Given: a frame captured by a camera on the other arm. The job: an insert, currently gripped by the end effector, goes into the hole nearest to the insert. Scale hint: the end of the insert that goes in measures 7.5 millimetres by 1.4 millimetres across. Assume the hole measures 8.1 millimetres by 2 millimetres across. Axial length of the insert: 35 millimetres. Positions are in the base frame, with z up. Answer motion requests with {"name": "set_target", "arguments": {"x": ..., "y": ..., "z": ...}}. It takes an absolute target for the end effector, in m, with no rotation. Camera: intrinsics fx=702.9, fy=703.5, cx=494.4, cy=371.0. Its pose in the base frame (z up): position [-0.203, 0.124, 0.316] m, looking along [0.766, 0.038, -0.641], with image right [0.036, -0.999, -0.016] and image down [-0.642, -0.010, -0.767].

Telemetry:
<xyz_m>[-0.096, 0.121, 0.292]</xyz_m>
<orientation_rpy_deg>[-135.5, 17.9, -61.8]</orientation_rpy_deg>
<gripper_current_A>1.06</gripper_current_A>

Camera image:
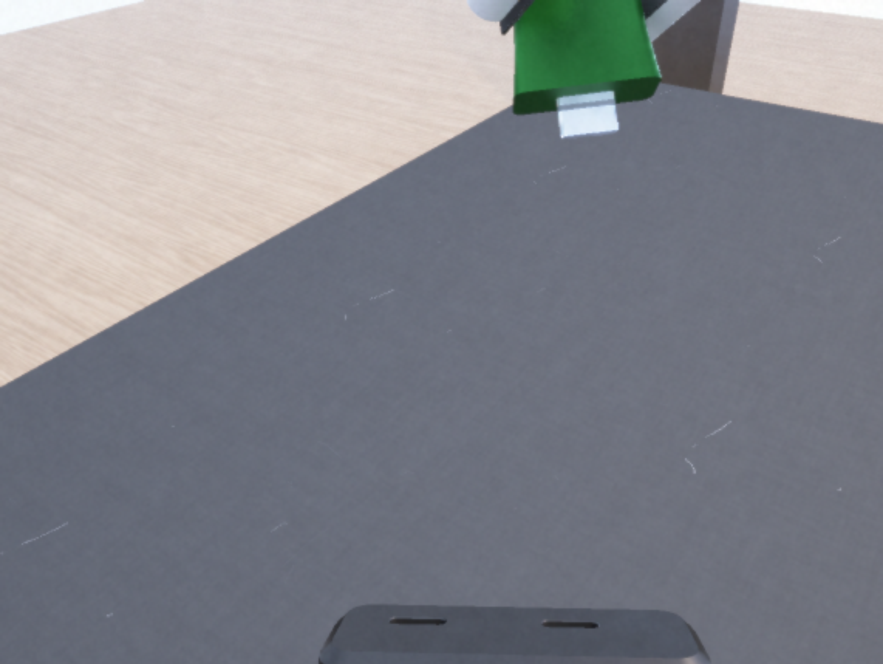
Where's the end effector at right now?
[-0.096, 0.121, 0.292]

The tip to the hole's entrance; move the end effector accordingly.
{"name": "set_target", "arguments": {"x": -0.132, "y": 0.122, "z": 0.235}}
